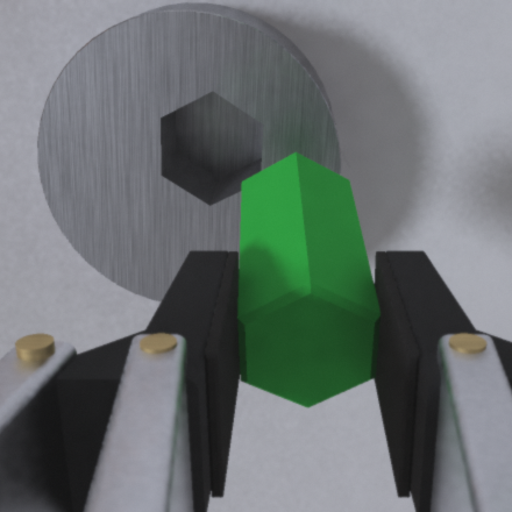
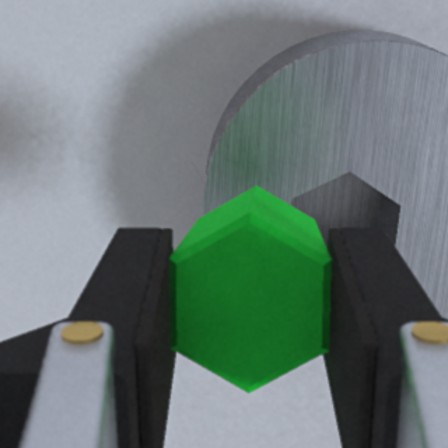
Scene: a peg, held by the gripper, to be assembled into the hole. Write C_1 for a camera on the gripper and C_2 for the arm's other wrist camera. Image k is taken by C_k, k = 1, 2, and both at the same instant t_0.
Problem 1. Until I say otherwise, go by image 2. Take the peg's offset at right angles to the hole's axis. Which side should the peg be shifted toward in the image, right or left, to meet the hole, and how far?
Right, 20 mm
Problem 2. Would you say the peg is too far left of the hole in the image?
Yes
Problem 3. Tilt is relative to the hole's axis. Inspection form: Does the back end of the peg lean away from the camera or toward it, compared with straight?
The back end leans 10° toward the camera.
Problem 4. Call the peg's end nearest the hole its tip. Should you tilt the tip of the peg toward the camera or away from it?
toward
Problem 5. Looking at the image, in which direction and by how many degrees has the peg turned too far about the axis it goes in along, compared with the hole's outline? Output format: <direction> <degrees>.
counterclockwise 4
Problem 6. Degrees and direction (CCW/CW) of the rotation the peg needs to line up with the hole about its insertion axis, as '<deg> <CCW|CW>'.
4 CW
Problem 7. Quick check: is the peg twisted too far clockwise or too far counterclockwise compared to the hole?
counterclockwise
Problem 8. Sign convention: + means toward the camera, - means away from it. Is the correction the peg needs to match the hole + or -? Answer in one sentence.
The correction is -.
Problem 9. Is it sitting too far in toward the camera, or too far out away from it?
Too far in toward the camera
